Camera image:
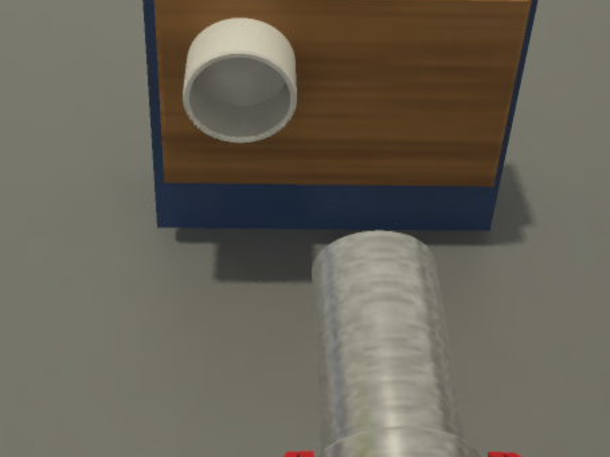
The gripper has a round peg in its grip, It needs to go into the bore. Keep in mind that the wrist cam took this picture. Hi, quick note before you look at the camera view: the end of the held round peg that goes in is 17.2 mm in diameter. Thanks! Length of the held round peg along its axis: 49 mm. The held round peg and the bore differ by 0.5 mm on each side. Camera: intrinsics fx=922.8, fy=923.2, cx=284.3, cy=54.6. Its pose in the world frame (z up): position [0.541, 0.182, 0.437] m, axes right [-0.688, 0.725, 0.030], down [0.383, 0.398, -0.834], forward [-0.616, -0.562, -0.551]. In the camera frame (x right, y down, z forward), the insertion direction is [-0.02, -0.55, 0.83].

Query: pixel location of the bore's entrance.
(239, 99)
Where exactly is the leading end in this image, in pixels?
(373, 269)
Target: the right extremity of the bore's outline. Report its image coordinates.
(290, 97)
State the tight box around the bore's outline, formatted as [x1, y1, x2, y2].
[189, 57, 290, 138]
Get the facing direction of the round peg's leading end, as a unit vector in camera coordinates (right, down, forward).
[-0.02, -0.66, 0.75]
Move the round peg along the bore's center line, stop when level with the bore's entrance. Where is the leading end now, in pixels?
(349, 84)
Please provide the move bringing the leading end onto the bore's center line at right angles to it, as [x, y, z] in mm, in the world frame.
[13.7, -14.0, -3.6]
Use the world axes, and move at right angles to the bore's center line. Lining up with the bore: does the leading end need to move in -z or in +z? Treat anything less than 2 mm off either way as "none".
-z
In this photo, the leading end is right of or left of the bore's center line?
right
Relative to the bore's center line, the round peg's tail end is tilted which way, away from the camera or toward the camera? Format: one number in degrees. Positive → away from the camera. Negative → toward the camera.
8
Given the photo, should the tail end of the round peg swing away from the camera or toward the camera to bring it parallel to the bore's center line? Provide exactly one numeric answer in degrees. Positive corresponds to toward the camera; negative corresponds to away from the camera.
8
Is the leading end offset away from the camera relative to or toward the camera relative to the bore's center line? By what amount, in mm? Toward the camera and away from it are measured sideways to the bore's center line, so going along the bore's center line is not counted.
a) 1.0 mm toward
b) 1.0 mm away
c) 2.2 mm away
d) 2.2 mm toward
d
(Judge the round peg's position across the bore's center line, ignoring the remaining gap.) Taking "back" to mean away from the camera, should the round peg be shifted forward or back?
back
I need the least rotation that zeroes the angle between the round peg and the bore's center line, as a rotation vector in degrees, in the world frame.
[5, -6, 0]
